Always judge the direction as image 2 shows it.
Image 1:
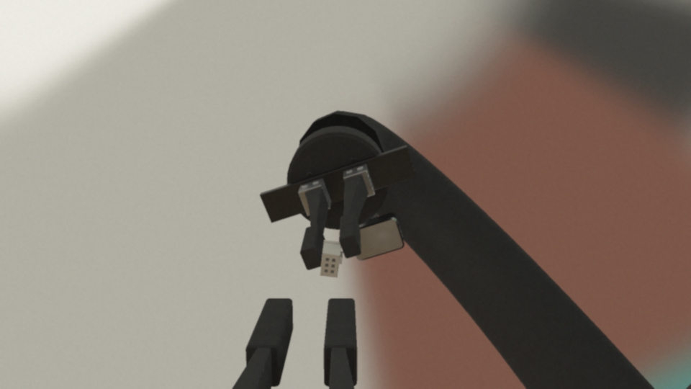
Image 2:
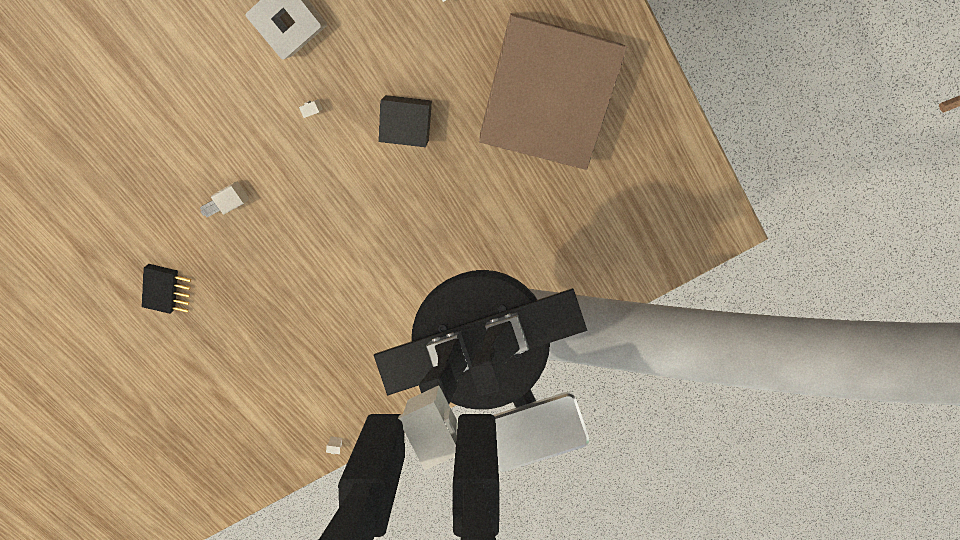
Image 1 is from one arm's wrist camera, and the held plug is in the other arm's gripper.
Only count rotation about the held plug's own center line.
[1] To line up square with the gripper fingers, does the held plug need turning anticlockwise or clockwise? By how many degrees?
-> clockwise, 26°
